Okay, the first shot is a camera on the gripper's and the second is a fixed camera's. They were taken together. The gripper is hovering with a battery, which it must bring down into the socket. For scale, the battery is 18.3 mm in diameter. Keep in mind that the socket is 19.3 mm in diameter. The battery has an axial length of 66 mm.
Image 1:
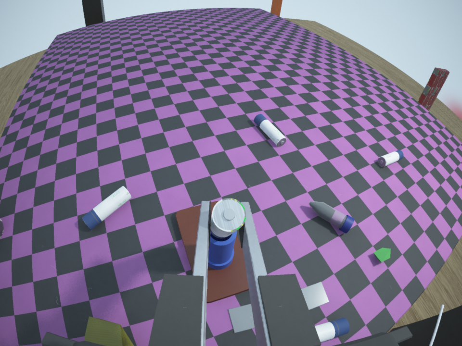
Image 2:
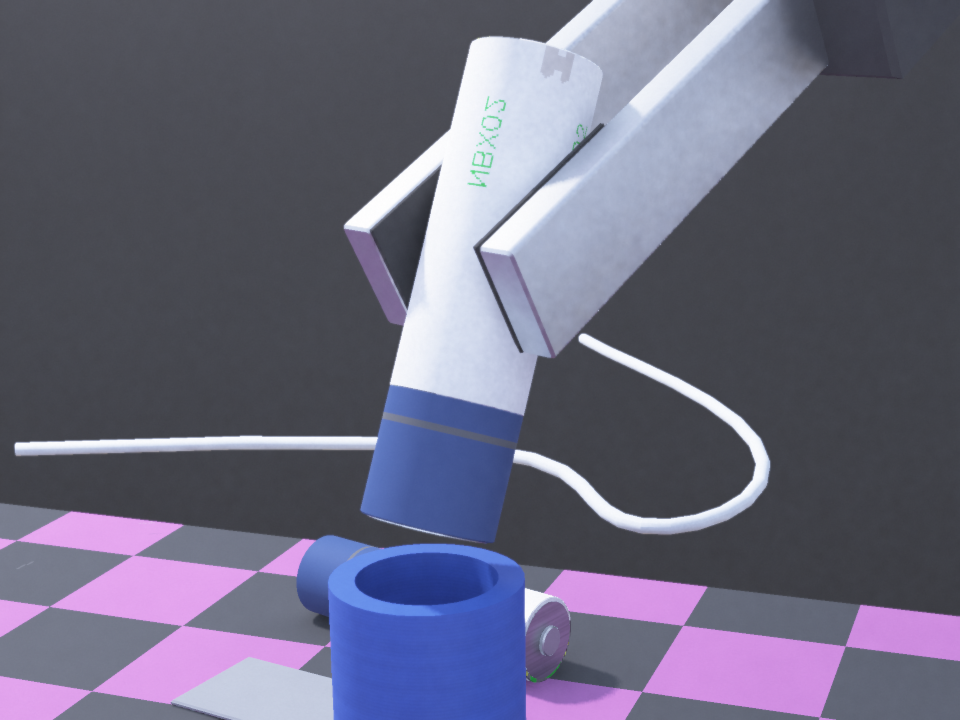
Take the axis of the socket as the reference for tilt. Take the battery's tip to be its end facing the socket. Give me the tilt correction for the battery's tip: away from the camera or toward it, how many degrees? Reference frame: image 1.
Toward the camera, 22°
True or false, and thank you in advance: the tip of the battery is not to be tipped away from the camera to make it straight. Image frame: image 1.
True
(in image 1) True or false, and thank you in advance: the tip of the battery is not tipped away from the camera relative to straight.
False
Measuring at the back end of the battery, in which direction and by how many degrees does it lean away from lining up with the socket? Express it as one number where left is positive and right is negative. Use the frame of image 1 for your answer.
-3°
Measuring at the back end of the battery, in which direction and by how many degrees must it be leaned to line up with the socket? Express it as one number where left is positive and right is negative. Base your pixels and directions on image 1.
+3°
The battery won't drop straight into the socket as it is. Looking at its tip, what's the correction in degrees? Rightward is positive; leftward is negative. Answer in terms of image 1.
+3°
